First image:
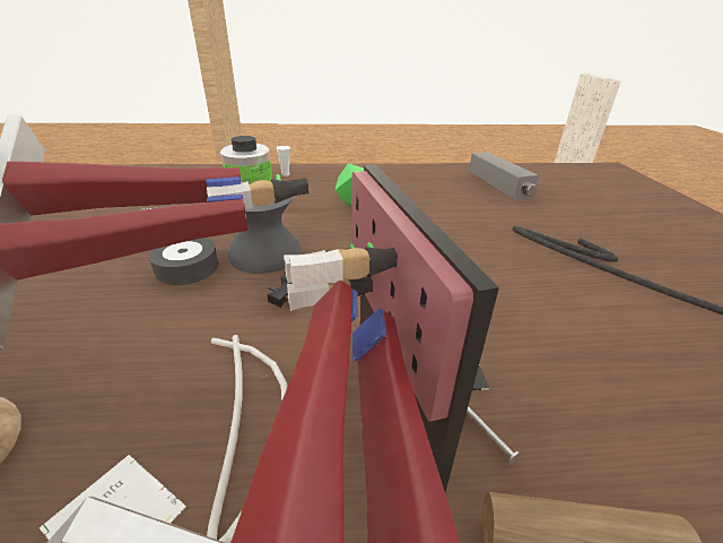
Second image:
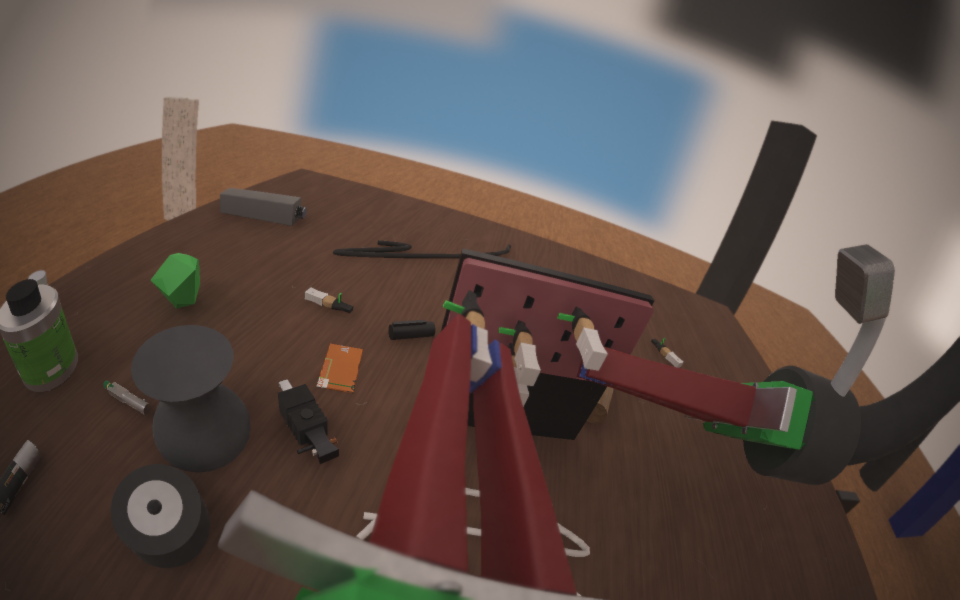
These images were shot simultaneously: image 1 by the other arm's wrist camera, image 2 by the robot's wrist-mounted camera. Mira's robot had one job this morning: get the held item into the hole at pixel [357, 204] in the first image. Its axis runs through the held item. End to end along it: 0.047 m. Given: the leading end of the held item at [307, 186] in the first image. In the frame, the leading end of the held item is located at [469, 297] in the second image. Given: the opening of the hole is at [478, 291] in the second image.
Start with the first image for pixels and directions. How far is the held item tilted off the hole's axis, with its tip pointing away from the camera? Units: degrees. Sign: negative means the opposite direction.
2

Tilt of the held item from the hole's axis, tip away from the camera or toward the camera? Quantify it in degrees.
away, 2°

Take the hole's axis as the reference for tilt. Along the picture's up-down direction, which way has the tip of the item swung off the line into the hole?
Upward

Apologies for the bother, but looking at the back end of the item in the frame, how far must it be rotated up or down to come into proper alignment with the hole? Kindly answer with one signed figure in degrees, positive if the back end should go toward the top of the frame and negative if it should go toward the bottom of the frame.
+3°

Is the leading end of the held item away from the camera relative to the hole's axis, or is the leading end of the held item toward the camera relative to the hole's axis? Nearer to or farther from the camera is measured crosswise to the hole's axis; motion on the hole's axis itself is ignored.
away

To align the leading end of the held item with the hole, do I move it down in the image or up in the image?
down

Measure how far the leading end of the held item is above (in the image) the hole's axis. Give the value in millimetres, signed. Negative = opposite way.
10.9

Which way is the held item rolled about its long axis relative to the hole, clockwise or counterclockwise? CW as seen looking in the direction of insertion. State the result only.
clockwise

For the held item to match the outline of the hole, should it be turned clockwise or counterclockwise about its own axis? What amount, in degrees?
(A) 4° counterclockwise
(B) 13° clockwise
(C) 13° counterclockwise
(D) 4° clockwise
C
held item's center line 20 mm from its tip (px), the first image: [267, 192]
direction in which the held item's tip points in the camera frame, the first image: [0.94, -0.20, 0.27]
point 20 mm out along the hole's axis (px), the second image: [479, 312]
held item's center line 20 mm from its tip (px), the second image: [471, 324]
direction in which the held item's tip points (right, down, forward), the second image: [-0.07, -0.56, 0.82]
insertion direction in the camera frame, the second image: [-0.02, -0.52, 0.86]
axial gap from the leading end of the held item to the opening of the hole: 24.2 mm
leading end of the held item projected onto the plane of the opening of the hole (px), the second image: [469, 273]
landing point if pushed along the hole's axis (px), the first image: [353, 182]

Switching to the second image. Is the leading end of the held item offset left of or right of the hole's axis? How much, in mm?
left, 4.2 mm
